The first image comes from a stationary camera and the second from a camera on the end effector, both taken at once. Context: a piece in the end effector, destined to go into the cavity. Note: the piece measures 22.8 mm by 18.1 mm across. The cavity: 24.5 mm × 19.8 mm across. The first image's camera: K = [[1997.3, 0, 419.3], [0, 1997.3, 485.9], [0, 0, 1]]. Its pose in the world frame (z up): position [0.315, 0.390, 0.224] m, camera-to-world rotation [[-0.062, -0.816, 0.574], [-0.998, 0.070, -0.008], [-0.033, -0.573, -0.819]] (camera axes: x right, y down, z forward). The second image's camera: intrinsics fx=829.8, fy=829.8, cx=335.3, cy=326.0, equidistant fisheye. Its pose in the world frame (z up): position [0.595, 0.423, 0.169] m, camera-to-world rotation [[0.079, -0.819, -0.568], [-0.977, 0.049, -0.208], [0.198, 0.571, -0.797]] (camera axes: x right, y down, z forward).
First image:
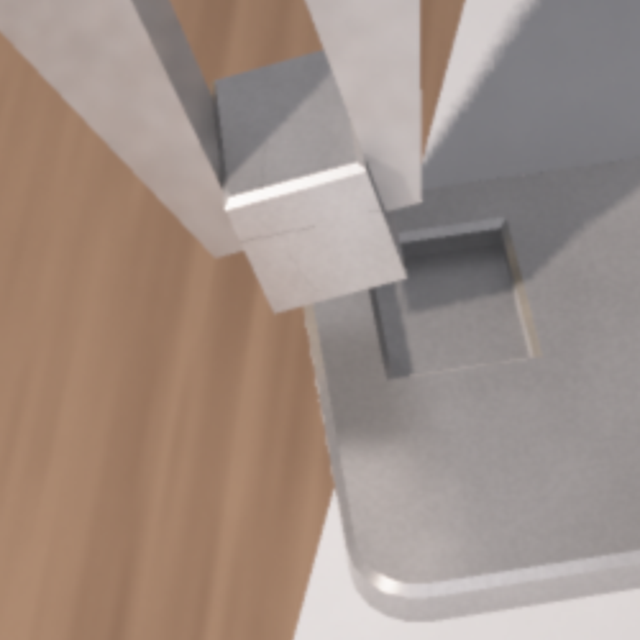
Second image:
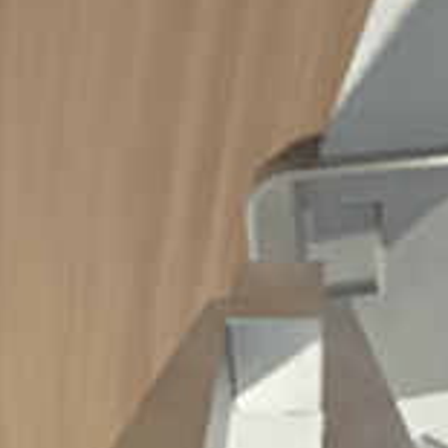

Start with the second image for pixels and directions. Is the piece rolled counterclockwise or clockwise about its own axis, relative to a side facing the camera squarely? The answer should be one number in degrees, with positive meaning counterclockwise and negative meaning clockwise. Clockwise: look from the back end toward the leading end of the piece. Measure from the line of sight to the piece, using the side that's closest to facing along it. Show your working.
Across its leading end, its midline runs from [244, 303] to [321, 303]
Square to the camera, that would run from [244, 300] to [320, 307]
So it's rolled about 7° counterclockwise
So: +7
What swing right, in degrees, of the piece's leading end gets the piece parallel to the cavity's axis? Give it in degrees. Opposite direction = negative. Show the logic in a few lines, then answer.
Leading end at [282, 303]
20 mm back along its center line: [277, 361]
If it were straight, that would be at [298, 360]
The difference has a component of 19.6 px left
At about 5.15 px/mm, that's 19.6 / 5.15 = 3.8 mm
Its back end leans asin(3.8 / 20) = 11° that way, so its leading end points right
So: -11
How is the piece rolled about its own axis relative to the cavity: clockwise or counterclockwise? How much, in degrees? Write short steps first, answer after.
Across its leading end, its midline runs from [244, 303] to [321, 303]
Matched to the cavity, that would run from [244, 304] to [321, 303]
So it's rolled about 1° clockwise
So: 1° clockwise
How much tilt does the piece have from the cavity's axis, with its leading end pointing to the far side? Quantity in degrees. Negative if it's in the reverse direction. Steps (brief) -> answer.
Leading end at [282, 303]
20 mm back along its center line: [277, 361]
If it were straight, that would be at [298, 360]
The difference has a component of 4.5 px to the near side
At about 4.05 px/mm, that's 4.5 / 4.05 = 1.1 mm
Its back end leans asin(1.1 / 20) = 3° that way, so its leading end points to the far side
So: +3
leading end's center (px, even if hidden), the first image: [332, 236]
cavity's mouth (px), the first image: [448, 296]
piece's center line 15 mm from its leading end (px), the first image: [301, 161]
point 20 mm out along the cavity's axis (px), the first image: [445, 198]
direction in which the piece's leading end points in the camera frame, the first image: [0.23, 0.54, 0.81]
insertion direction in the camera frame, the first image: [0.03, 0.57, 0.82]
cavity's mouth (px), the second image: [339, 256]
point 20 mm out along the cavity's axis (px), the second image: [358, 304]
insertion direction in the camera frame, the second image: [-0.20, -0.57, 0.80]
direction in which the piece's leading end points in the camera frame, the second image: [0.00, -0.58, 0.82]
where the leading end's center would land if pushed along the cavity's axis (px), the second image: [272, 265]
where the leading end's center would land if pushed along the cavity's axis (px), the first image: [339, 313]
